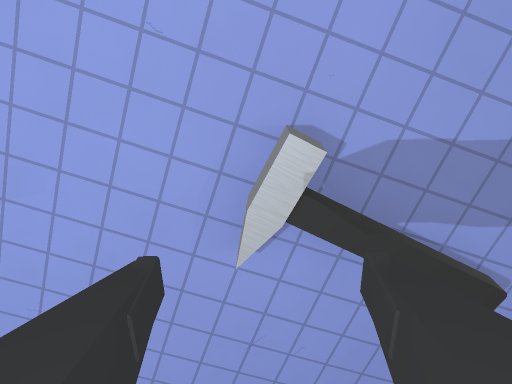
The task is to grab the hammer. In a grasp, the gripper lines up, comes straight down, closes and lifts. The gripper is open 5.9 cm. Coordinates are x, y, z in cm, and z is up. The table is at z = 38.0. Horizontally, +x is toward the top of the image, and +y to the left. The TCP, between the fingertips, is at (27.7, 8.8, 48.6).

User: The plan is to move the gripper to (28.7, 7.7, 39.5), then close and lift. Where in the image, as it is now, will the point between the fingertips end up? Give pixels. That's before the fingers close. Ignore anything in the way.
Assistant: (279, 155)

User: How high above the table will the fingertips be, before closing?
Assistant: 1.5 cm

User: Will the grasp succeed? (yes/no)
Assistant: yes

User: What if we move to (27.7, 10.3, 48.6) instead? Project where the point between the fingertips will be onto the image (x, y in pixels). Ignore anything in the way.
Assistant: (207, 274)

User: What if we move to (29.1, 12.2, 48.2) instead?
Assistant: (143, 227)

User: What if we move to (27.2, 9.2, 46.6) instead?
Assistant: (249, 252)

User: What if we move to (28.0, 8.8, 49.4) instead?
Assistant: (262, 284)

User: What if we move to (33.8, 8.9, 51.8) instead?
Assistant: (256, 50)
